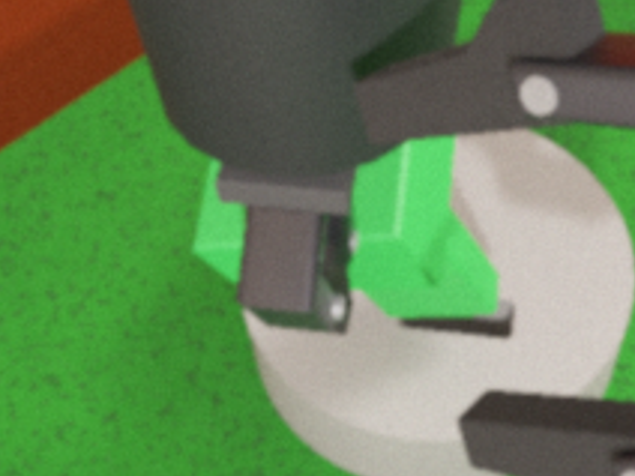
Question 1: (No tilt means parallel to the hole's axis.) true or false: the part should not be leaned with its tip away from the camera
true
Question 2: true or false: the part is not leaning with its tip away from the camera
false
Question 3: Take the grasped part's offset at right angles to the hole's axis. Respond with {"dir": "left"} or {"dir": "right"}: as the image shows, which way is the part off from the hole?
{"dir": "left"}
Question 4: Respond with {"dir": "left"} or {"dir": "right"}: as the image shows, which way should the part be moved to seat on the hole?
{"dir": "right"}
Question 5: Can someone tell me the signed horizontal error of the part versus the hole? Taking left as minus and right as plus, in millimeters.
-4.2 mm
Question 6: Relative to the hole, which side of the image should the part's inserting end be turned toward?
Left
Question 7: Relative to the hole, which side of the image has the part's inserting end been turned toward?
Right
